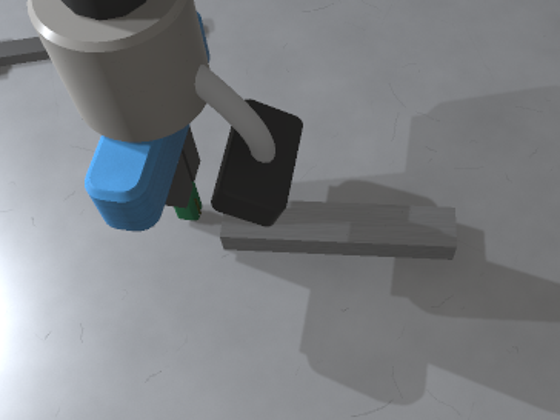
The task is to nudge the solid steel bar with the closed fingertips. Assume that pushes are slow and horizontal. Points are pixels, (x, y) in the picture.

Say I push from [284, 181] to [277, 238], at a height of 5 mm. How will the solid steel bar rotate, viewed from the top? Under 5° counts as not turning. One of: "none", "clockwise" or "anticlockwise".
anticlockwise
